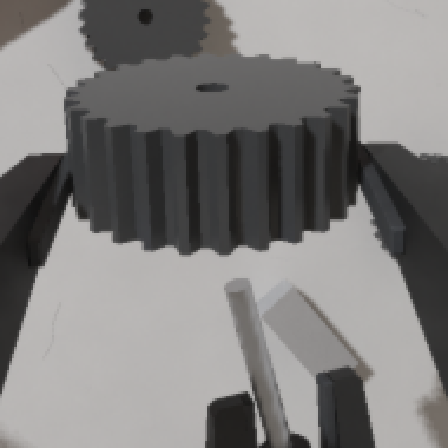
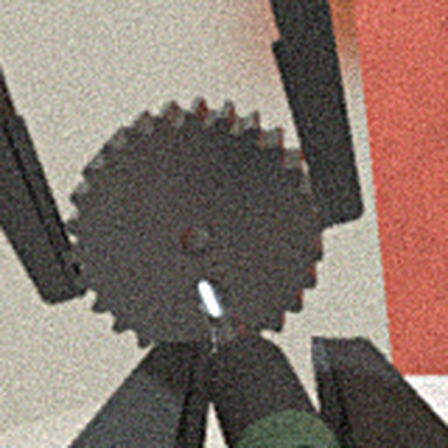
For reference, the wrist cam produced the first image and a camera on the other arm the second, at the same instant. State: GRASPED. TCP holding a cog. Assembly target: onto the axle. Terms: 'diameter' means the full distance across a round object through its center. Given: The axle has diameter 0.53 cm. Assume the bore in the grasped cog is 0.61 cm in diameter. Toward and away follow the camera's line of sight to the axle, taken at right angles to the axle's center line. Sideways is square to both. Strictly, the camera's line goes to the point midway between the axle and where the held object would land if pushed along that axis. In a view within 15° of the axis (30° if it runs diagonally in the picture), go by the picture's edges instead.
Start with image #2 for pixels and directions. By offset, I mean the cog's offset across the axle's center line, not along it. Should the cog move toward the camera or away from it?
away

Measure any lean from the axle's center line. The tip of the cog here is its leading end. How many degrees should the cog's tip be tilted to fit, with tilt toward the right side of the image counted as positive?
12°

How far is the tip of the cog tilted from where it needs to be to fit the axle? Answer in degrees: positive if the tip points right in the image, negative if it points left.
-12°

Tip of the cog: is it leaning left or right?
Left.
